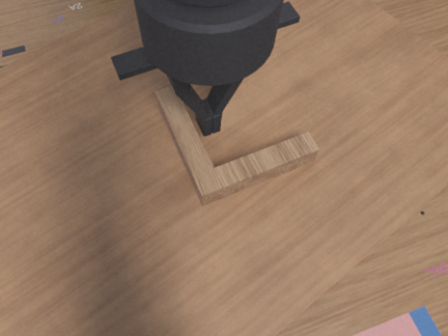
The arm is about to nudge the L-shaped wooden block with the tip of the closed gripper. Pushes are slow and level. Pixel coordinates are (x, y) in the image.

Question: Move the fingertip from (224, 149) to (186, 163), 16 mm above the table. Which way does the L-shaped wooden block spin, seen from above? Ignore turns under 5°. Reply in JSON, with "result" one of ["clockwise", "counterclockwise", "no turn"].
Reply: {"result": "no turn"}
